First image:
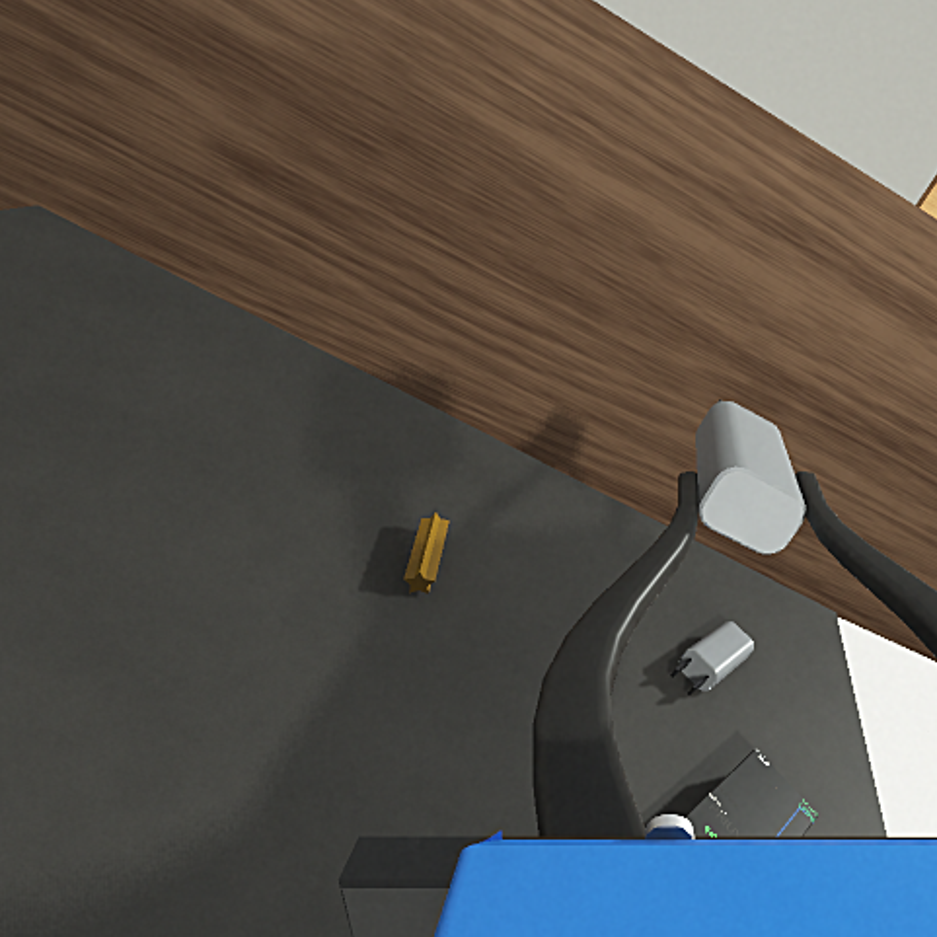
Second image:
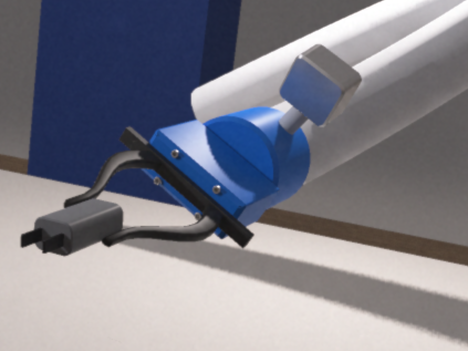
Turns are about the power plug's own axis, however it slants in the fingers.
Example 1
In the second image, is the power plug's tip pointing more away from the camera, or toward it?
toward
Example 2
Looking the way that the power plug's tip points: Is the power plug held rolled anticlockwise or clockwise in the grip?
clockwise
